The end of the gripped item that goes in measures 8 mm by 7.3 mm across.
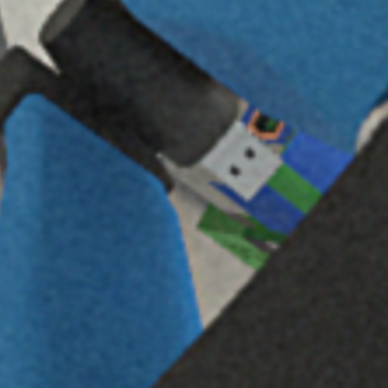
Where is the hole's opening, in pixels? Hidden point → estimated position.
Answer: x=273, y=110
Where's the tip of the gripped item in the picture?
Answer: x=257, y=171
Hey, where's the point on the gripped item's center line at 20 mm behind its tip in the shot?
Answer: x=170, y=100
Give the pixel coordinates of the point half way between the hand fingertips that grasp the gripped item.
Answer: x=115, y=53
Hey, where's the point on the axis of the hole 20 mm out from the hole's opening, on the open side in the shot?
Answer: x=186, y=40
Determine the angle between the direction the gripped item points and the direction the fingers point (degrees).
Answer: 85
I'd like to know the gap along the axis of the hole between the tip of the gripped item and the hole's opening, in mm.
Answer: 0.4
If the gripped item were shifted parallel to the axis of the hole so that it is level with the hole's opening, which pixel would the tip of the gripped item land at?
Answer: x=259, y=173
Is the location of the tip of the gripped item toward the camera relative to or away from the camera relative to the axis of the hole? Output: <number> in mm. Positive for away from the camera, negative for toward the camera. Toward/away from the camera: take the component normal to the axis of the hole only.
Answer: -9.1
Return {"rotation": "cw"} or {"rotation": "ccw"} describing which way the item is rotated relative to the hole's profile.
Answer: {"rotation": "cw"}
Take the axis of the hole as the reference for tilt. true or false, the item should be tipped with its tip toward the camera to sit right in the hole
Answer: true
